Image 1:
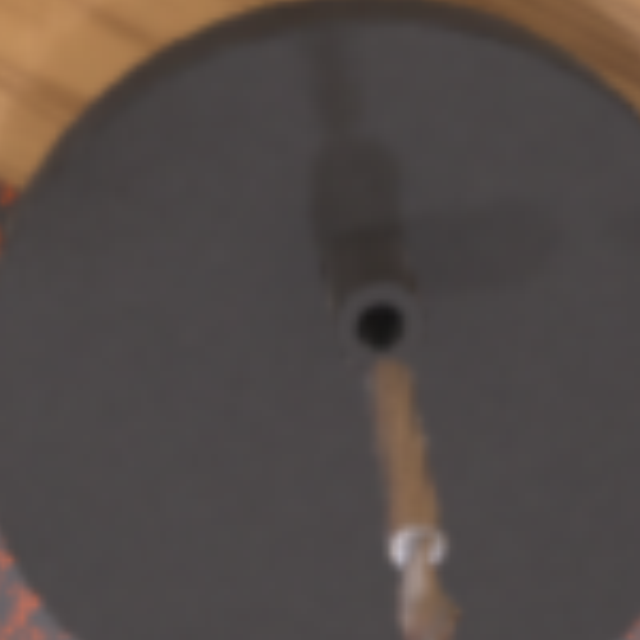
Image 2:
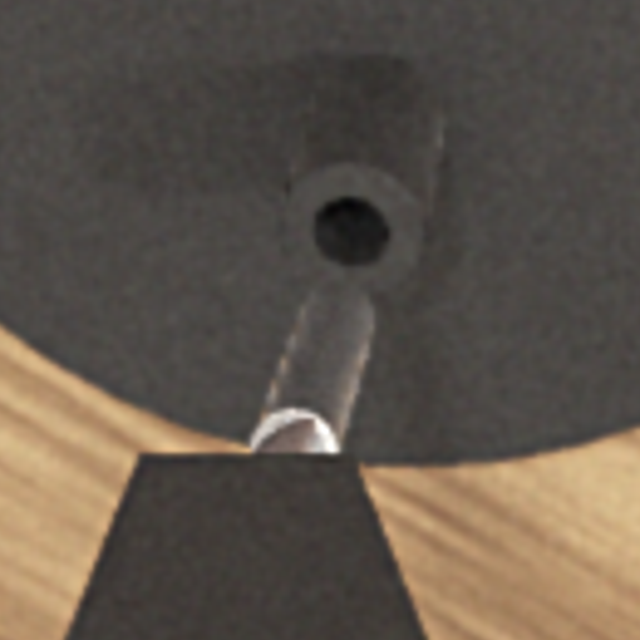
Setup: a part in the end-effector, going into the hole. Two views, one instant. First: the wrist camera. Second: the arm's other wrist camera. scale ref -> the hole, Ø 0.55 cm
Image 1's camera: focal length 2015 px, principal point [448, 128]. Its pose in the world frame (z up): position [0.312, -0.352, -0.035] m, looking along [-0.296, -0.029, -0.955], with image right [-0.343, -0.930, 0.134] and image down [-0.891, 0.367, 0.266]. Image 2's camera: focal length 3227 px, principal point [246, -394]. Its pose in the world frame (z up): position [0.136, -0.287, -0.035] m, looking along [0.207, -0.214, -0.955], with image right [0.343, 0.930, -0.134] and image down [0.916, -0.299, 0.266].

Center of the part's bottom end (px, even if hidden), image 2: [338, 317]
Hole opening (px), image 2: [350, 233]
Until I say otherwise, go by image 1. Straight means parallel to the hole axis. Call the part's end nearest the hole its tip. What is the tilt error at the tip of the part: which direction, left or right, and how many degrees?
Right, 3°
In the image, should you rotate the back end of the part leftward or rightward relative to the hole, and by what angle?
Rightward, 3°
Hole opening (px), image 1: [381, 327]
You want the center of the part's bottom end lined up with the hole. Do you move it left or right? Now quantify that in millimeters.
Right, 0.7 mm
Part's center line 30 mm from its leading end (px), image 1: [419, 561]
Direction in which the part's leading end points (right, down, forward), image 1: [-0.12, -0.46, 0.88]
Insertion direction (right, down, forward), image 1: [-0.13, -0.27, 0.95]
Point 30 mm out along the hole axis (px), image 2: [300, 448]
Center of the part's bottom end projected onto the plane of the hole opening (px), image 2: [358, 227]
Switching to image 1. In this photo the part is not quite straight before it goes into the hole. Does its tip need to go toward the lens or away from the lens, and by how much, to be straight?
Away from the lens, 11°
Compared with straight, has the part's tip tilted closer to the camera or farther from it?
Closer to the camera.
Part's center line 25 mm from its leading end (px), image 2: [299, 434]
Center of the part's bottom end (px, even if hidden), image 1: [388, 377]
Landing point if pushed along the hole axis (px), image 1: [376, 331]
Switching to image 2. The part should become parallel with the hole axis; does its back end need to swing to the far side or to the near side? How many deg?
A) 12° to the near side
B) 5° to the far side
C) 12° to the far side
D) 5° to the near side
C
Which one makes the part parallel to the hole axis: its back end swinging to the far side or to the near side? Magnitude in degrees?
Far side, 12°
